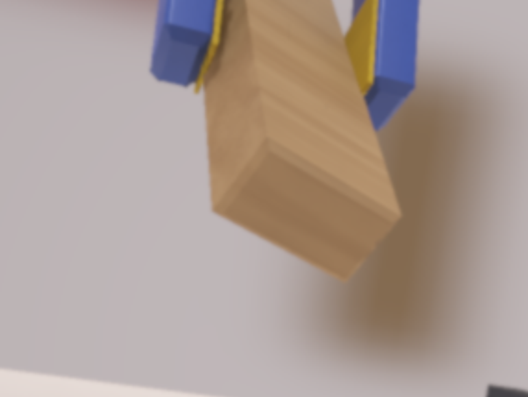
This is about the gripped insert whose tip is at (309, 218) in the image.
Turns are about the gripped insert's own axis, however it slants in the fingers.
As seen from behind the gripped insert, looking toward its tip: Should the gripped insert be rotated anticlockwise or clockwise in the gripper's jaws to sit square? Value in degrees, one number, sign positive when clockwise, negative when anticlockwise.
20
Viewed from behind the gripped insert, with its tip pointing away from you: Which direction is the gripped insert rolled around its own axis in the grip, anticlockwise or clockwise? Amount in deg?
20° anticlockwise
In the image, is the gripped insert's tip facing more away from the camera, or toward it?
Toward
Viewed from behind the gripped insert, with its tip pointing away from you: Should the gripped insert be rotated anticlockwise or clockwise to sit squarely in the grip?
Clockwise
